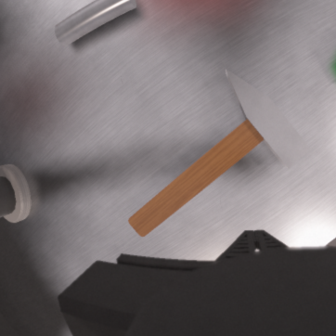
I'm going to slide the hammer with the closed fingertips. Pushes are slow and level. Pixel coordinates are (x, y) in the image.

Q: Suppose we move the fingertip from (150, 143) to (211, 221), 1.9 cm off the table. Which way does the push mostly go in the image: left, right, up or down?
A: down

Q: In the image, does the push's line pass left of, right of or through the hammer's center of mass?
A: Left of it

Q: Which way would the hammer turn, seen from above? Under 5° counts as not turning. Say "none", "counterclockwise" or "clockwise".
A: counterclockwise
